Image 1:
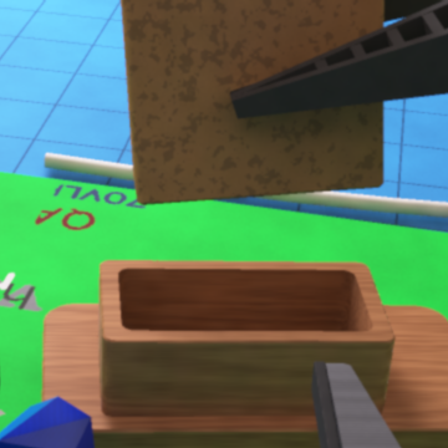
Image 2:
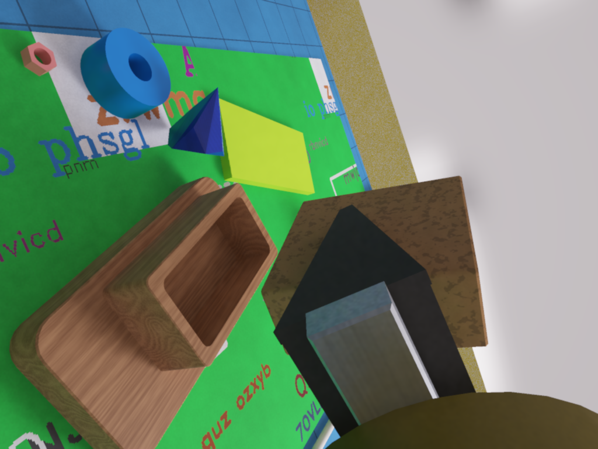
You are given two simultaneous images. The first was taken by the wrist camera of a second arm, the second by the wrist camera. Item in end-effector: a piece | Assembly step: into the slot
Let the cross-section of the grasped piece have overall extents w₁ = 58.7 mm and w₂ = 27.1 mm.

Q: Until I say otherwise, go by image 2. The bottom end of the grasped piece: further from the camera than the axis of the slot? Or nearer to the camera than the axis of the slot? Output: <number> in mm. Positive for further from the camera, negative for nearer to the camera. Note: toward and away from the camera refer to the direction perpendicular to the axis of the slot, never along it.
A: 2.6

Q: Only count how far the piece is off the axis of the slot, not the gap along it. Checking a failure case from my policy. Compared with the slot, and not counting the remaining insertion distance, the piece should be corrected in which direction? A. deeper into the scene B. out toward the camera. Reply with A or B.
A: B

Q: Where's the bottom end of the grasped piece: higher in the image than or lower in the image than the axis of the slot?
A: Lower

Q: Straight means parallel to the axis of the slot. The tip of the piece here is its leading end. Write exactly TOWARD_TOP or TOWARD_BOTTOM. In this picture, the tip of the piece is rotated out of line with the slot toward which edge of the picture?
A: TOWARD_TOP

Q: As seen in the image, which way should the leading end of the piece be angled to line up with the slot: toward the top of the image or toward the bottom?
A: bottom

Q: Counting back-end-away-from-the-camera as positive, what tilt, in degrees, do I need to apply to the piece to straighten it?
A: -9.5 degrees

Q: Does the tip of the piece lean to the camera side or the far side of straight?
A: It leans to the camera side, by 9.5°.

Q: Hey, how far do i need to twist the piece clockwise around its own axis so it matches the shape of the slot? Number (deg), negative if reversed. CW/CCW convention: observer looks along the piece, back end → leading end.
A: 0.0
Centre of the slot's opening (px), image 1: (242, 298)
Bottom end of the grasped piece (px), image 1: (254, 181)
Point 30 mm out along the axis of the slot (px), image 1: (252, 191)
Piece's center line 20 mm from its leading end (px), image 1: (252, 100)
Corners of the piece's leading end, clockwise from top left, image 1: (135, 174), (360, 158), (381, 187), (140, 205)
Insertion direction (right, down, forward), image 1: [-0.06, 0.84, 0.54]
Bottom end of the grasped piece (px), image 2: (295, 269)
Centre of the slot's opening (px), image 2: (225, 263)
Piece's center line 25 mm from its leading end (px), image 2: (362, 262)
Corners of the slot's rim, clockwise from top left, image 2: (239, 194), (271, 249), (207, 350), (160, 283)
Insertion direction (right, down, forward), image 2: [-0.84, 0.23, 0.48]
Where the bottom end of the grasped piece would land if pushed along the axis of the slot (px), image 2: (234, 283)
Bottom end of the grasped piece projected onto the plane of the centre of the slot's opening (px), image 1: (246, 282)
